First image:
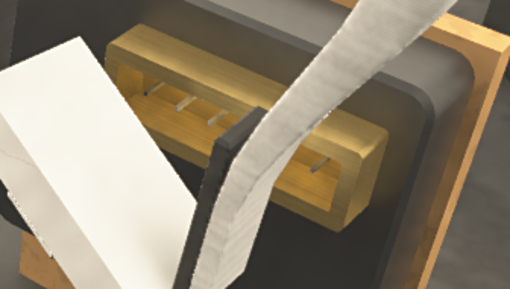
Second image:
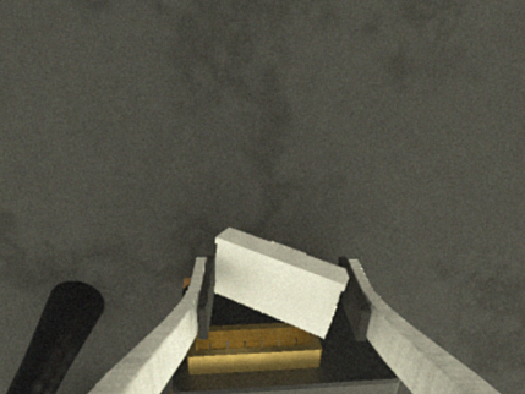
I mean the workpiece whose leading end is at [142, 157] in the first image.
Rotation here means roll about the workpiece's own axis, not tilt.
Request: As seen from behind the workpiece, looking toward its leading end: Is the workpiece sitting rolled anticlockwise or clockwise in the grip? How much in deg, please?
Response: clockwise, 24 degrees
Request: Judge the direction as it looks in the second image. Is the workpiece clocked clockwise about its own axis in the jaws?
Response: yes
